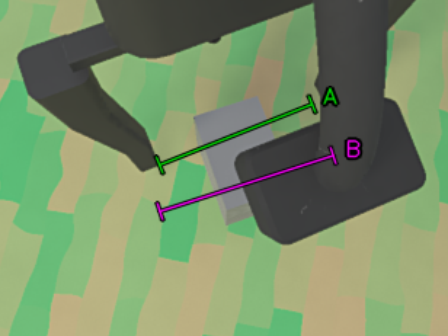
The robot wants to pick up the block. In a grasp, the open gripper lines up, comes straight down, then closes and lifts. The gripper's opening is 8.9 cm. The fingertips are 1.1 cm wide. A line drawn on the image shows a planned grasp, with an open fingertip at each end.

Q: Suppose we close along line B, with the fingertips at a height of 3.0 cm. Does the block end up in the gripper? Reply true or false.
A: true
